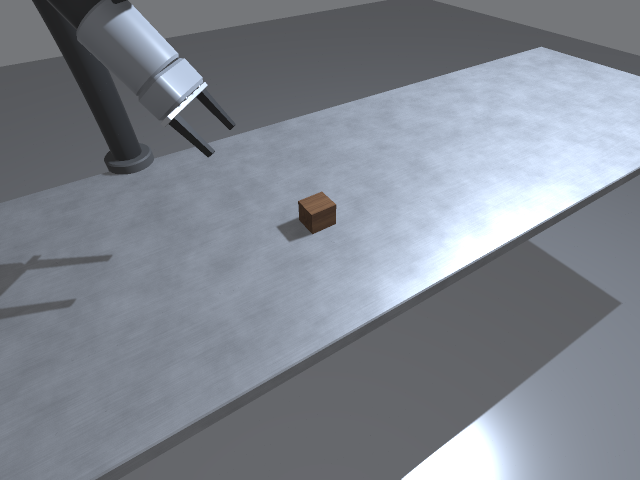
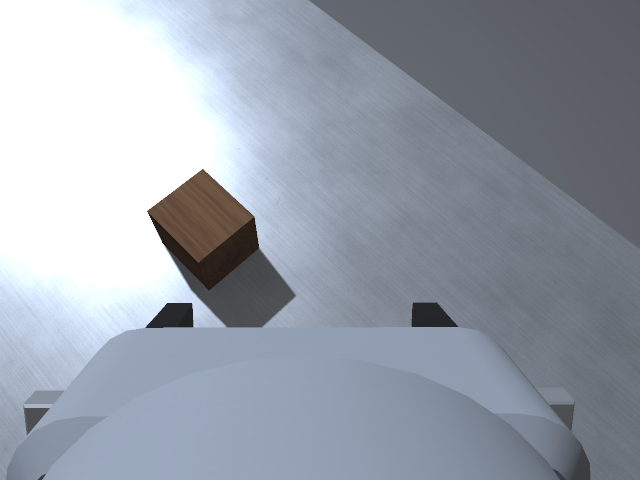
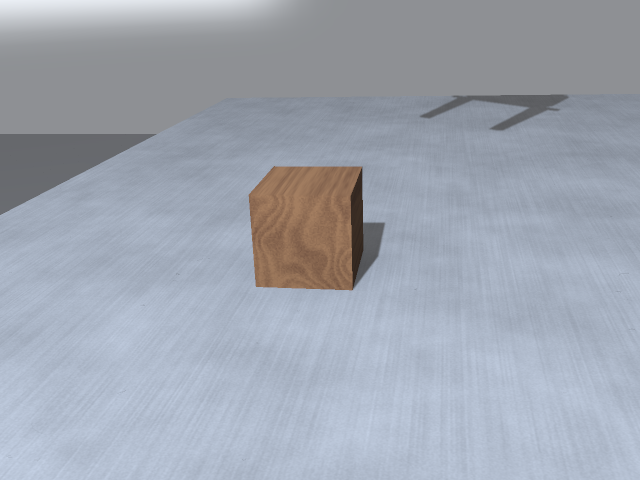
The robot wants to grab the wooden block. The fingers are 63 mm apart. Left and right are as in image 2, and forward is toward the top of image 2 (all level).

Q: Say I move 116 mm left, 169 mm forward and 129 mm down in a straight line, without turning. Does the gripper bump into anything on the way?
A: No.
